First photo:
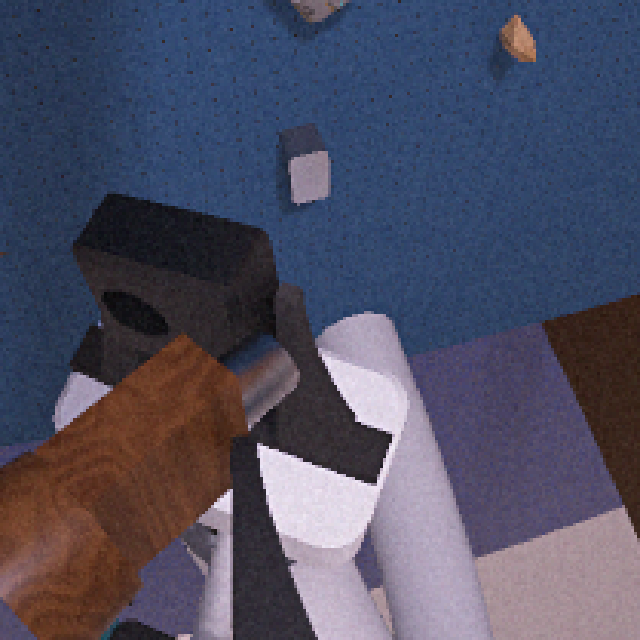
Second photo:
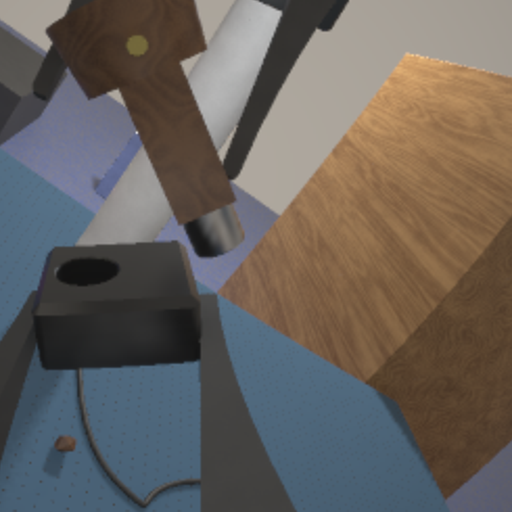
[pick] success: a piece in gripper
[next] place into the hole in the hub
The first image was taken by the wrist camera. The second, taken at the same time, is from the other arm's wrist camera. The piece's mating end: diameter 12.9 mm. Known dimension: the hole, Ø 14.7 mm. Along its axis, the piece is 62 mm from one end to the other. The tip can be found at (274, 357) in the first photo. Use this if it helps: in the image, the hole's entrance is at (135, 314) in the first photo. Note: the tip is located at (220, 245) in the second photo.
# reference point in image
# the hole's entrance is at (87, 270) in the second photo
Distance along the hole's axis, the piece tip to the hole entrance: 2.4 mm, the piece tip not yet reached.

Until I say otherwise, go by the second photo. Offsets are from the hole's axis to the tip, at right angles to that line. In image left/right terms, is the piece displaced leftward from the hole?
No
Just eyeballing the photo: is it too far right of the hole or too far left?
It's too far right.
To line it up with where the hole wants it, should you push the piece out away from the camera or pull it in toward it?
Pull in
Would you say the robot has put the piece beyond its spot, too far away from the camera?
Yes
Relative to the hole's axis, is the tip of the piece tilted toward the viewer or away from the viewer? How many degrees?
4° toward
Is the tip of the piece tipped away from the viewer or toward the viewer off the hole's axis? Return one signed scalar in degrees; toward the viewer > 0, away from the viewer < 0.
4
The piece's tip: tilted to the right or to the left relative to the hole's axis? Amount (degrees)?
21° right
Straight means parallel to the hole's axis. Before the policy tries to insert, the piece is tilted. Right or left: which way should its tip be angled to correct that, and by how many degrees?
Left, 21 degrees
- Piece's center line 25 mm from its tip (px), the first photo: (170, 447)
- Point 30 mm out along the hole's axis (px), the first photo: (60, 441)
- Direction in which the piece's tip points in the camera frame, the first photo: [0.72, -0.56, 0.42]
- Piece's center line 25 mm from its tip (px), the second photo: (180, 150)
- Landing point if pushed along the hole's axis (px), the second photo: (220, 254)
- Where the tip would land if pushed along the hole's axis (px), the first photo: (279, 346)
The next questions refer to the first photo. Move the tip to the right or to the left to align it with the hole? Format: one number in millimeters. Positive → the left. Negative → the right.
26.9
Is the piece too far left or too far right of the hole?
right
